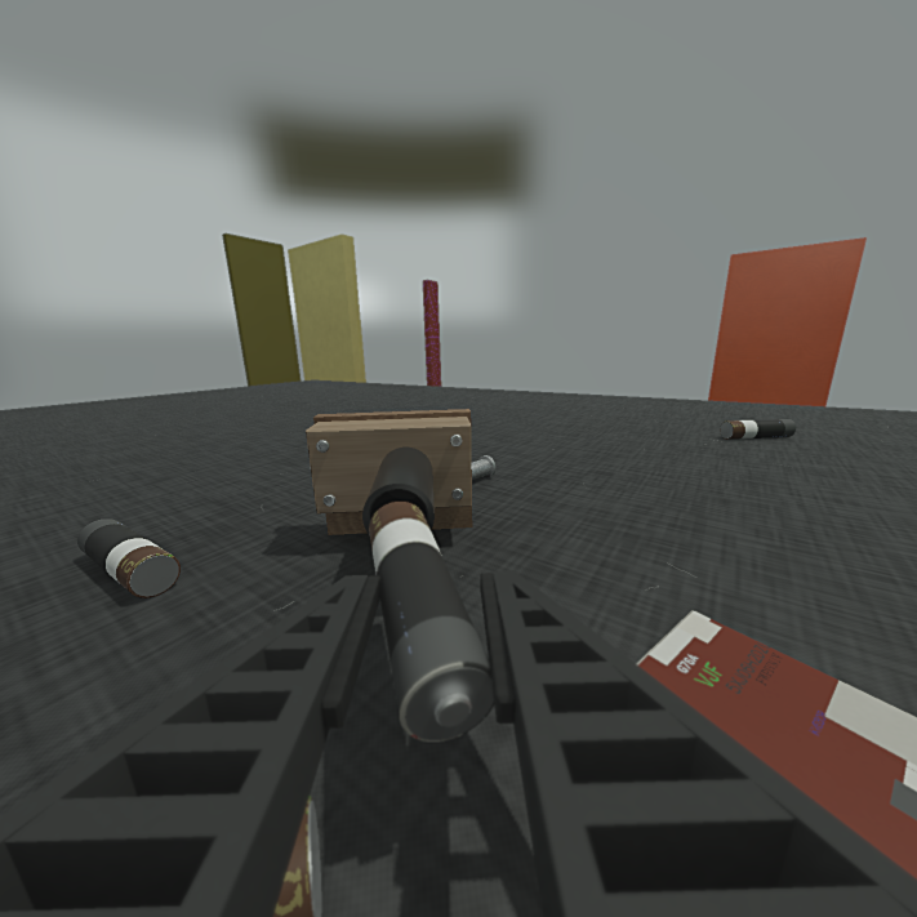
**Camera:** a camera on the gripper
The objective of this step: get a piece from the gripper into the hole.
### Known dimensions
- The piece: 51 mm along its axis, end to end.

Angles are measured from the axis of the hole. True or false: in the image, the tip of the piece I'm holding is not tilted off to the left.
False

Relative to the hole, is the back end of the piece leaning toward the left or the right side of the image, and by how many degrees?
Toward the right side, 13 degrees
